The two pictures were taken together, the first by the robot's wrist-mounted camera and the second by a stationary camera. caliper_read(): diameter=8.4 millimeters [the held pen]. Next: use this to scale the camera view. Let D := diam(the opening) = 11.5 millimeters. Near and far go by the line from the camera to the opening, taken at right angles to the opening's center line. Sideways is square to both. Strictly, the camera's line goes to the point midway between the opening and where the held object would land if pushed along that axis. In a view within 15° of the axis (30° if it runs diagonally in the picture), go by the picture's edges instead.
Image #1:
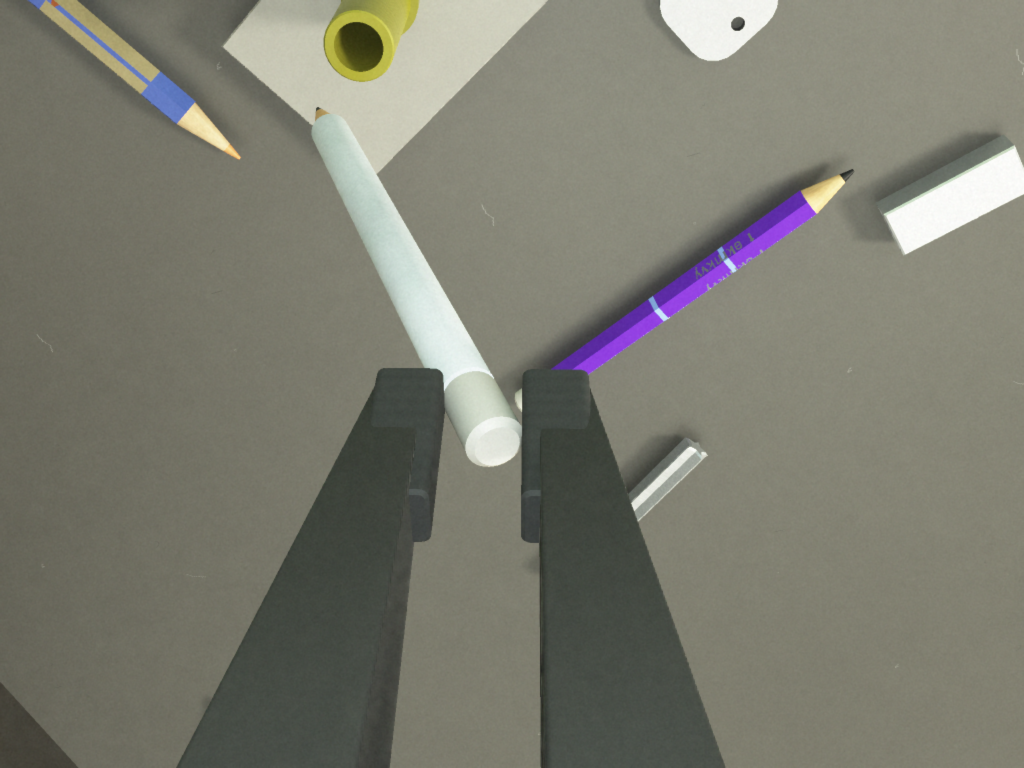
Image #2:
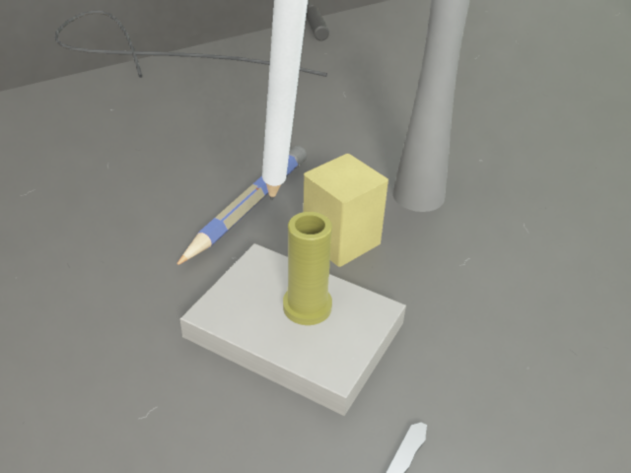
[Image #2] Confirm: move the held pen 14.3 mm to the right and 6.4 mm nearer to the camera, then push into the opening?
No. Swing the held pen's tail end 4.1° to the left and 19.4° further from the camera, pivoting on its leading end. Then make that move, and guide it straight in.
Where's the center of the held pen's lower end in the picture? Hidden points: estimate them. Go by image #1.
(317, 108)
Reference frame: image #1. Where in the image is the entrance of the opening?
(358, 47)
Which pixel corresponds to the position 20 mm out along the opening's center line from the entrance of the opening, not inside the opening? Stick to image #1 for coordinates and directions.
(346, 74)
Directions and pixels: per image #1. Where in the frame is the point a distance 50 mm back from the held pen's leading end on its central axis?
(363, 195)
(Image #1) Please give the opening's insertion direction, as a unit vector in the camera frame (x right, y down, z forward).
[0.01, -0.57, 0.82]
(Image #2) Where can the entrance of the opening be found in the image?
(310, 224)
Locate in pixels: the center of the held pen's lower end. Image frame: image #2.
(271, 199)
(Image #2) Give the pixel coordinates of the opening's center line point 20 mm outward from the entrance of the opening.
(311, 181)
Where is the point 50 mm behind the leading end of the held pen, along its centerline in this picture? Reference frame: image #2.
(280, 111)
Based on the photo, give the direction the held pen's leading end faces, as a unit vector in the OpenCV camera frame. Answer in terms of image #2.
[-0.11, 0.50, 0.86]
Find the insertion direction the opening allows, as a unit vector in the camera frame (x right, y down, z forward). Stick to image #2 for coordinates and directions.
[-0.03, 0.76, 0.65]
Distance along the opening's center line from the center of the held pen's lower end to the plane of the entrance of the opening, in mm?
6.8 mm
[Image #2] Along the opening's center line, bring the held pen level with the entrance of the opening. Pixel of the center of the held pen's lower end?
(272, 213)
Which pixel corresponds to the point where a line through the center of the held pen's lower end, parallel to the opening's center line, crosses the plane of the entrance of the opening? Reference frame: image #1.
(322, 98)
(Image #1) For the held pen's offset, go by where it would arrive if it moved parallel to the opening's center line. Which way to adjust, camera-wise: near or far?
Near.
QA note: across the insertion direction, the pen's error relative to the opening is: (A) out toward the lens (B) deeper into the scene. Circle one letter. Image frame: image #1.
B
